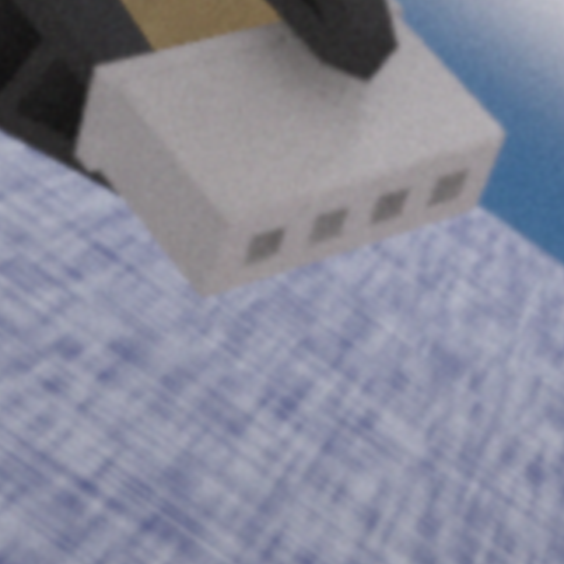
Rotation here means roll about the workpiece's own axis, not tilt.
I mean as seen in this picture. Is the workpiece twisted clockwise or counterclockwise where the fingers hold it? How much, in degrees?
counterclockwise, 32°
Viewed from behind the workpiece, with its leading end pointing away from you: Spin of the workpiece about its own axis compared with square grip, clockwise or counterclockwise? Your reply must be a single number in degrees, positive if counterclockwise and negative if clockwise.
-32
